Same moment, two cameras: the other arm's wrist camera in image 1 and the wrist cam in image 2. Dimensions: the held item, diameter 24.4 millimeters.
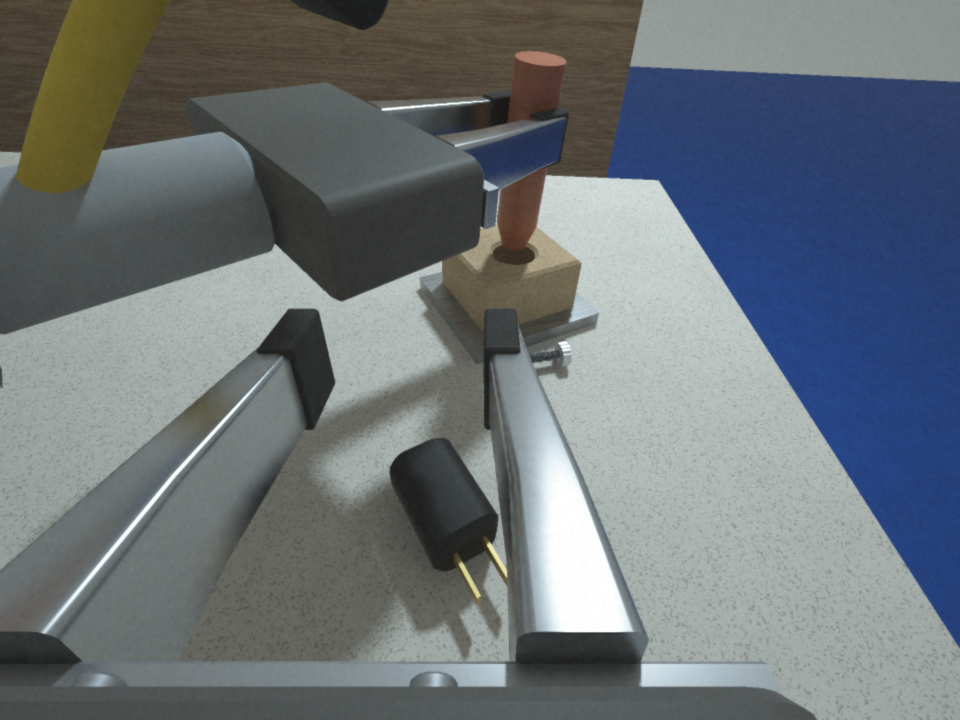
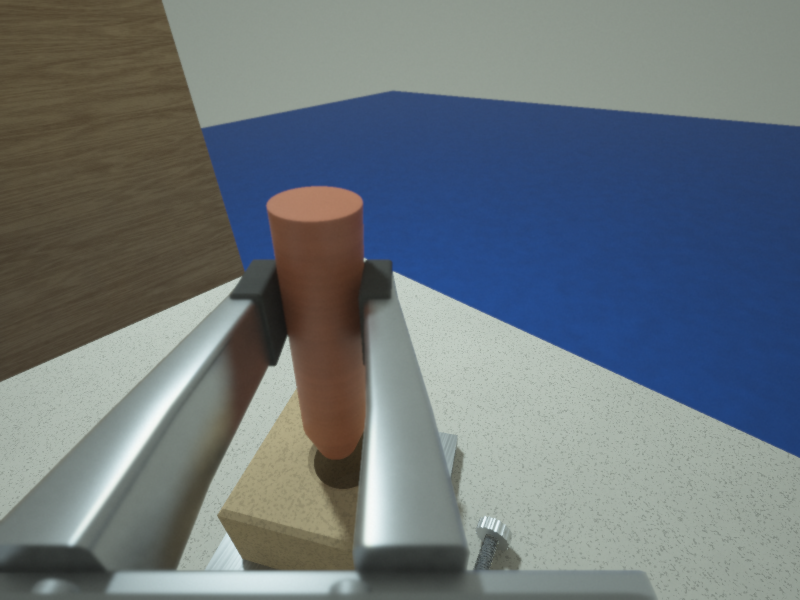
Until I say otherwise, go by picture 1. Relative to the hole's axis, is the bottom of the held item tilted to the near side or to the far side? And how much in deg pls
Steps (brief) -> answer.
If it were straight, the held item would be seen about 61° from end-on
It's seen about 58° from end-on
Its upper end leans 61 - 58 = 3° to the near side, so its bottom points to the far side
So: 3° to the far side
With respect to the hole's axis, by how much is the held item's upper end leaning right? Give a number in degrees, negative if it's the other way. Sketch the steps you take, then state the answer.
Bottom at (513, 244)
50 mm back along its center line: (525, 164)
If it were straight, that would be at (520, 162)
The difference has a component of 5.1 px right
At about 1.83 px/mm, that's 5.1 / 1.83 = 2.8 mm
Its upper end leans asin(2.8 / 50) = 3° that way, so its bottom points left
So: 3
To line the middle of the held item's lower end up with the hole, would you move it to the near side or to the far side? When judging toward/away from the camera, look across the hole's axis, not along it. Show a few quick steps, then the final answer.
Picture 1: bottom at (513, 244), hole at (513, 251)
Picture 2: bottom at (337, 443), hole at (346, 454)
Let g be the gap along the axis, d the offset away from picture 1's camera, and s the offset to the right in picture 1
s ≈ -0.5 mm
In picture 1 it looks 4.7 mm out along the axis: 0.87 g + 0.5 d = 4.7
In picture 2 it looks -2.7 mm across the axis (right is positive): -0.45 d + 0.89 s = -2.7
Solving: g = 2.5 mm, d = 5.0 mm
So: Near side
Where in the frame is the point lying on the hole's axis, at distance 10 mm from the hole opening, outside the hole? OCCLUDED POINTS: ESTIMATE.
(515, 237)
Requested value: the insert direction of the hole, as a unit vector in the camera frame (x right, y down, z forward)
[-0.04, 0.74, 0.68]
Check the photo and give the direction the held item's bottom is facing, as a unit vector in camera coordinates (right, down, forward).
[-0.09, 0.70, 0.71]
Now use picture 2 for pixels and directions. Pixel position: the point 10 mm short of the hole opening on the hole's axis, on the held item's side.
(343, 438)
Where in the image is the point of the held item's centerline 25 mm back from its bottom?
(333, 400)
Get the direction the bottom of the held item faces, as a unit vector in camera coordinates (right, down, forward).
[-0.03, 0.82, 0.57]
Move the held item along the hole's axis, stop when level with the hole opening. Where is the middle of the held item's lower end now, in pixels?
(338, 446)
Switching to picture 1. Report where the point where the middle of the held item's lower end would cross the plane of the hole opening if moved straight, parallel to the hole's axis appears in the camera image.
(513, 247)
